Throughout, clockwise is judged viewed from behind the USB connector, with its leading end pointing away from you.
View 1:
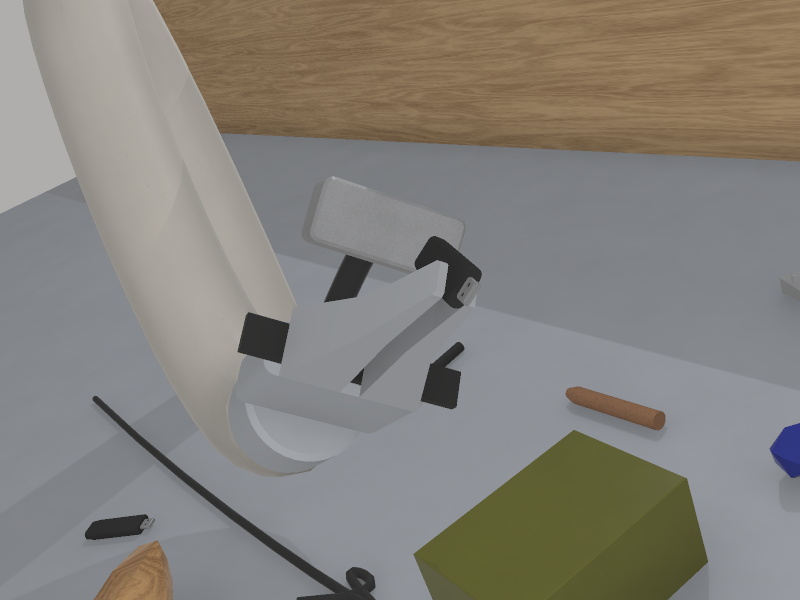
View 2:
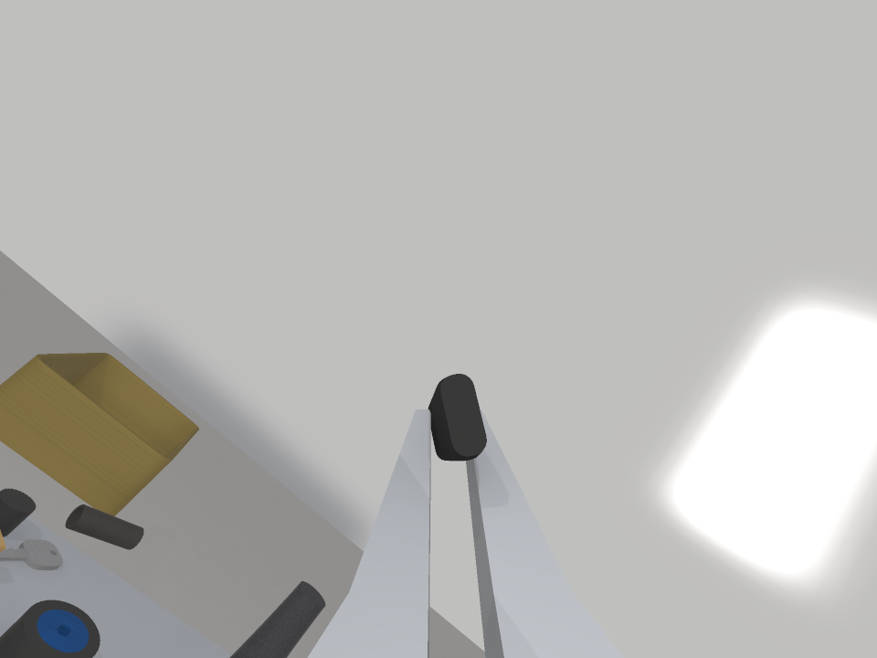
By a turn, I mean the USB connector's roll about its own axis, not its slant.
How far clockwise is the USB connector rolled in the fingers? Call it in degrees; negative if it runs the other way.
-12

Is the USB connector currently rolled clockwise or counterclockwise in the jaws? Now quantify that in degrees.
Counterclockwise, 12 degrees
